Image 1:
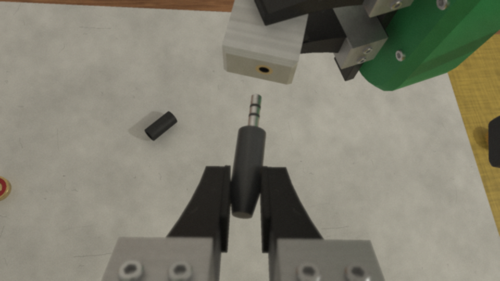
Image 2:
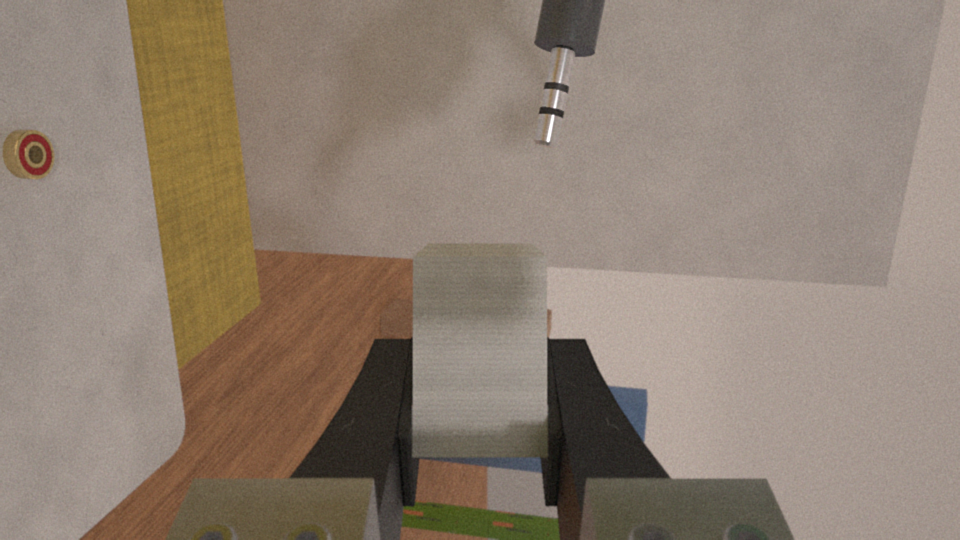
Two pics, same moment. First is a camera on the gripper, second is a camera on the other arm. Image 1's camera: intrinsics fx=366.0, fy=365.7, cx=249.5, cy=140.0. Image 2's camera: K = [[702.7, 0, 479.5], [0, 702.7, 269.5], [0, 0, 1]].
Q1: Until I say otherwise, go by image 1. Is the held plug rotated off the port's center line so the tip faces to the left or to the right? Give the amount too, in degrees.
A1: left, 5 deg
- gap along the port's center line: 14.6 mm
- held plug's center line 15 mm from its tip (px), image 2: [565, 40]
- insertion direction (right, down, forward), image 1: [0.22, -0.93, 0.30]
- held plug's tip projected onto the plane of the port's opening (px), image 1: [265, 57]
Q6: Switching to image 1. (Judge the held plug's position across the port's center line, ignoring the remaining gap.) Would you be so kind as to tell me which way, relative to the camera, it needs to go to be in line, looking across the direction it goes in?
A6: Away from the camera
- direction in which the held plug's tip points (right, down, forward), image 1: [0.11, -0.87, 0.48]
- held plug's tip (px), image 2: [544, 146]
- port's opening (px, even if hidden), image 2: [486, 248]
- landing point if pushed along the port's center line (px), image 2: [545, 248]
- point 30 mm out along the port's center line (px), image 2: [486, 39]
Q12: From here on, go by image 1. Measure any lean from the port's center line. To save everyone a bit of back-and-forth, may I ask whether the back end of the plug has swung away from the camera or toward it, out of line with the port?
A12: Toward
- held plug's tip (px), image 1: [256, 96]
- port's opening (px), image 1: [264, 69]
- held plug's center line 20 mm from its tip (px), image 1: [250, 150]
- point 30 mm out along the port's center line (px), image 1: [245, 147]
